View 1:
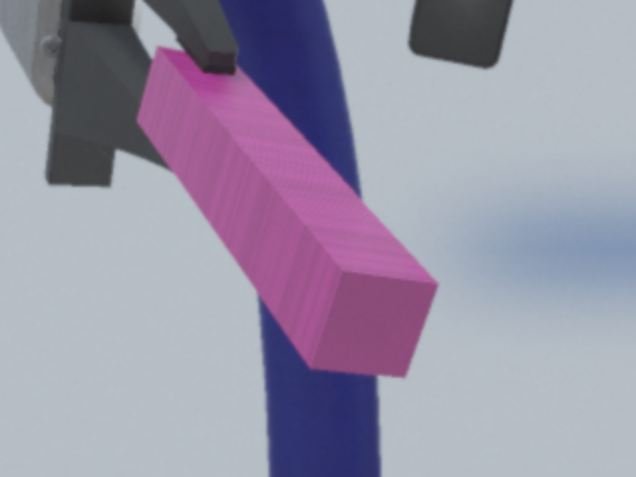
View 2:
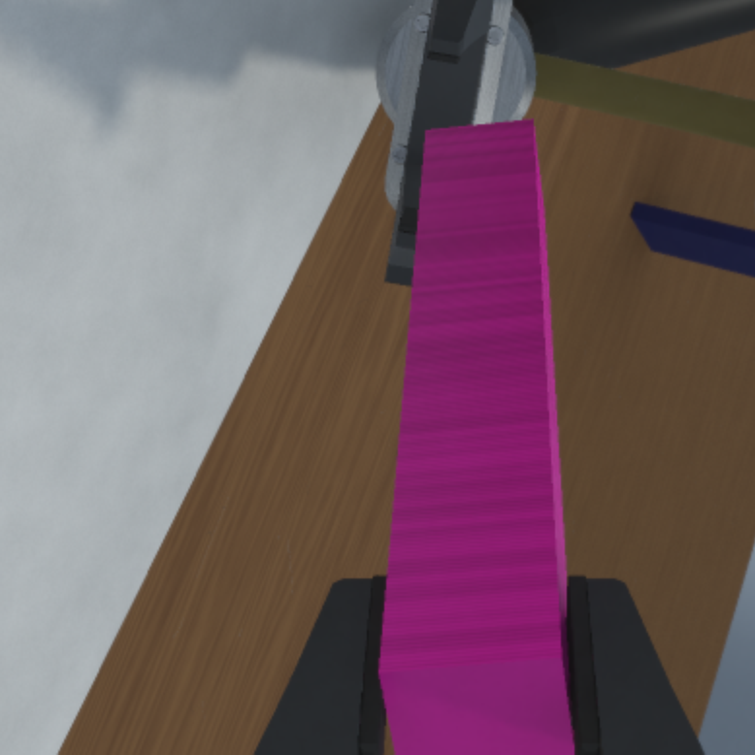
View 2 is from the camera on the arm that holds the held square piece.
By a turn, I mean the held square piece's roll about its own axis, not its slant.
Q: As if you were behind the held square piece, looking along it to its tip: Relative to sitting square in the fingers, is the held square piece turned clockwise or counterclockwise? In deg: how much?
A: Counterclockwise, 7°
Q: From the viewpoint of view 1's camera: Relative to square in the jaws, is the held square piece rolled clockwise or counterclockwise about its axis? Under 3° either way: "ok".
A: Clockwise
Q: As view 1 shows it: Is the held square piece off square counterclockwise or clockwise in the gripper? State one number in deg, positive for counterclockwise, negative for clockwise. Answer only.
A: -7
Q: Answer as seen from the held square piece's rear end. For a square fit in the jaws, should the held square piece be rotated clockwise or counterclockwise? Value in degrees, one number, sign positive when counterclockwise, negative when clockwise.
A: -7
